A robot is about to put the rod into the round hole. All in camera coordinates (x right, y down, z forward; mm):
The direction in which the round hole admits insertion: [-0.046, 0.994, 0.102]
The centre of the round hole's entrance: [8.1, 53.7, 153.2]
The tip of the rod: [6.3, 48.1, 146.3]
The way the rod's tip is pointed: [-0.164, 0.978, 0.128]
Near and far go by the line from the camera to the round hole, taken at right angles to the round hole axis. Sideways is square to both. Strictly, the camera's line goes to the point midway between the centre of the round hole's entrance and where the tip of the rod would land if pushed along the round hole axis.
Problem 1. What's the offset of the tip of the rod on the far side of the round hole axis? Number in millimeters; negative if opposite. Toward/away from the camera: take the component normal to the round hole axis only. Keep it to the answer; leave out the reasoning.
-6

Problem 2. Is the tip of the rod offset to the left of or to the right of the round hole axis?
Left

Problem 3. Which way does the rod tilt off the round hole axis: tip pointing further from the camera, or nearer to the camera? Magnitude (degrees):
1° further

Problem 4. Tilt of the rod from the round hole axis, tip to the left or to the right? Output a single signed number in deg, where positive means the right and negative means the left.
-7
